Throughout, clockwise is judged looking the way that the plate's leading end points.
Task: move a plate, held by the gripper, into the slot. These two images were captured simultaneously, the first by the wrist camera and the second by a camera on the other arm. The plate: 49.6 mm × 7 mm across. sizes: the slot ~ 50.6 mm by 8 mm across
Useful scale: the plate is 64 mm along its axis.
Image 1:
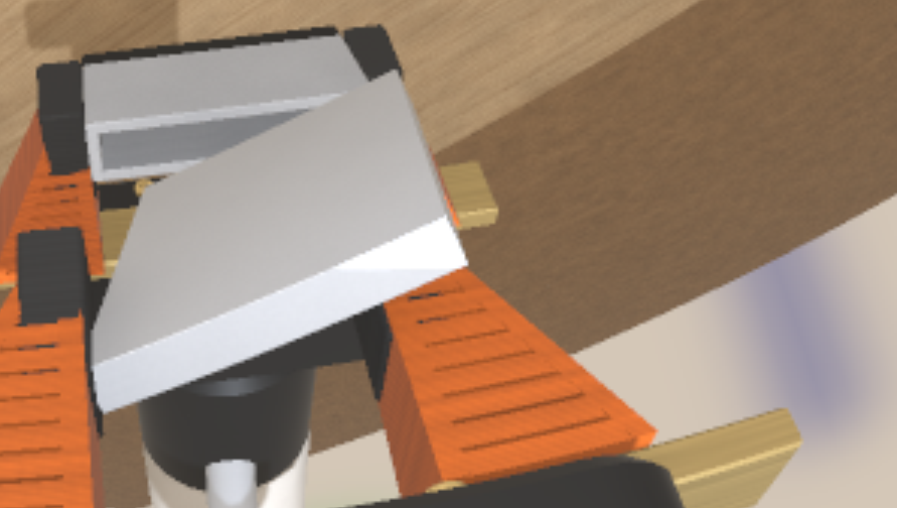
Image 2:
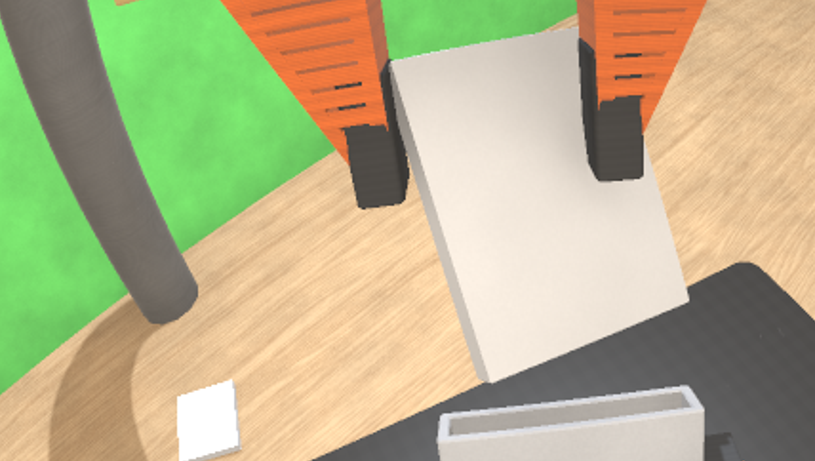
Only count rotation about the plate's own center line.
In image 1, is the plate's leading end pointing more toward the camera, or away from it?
away
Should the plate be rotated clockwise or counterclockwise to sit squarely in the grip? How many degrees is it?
clockwise, 22°
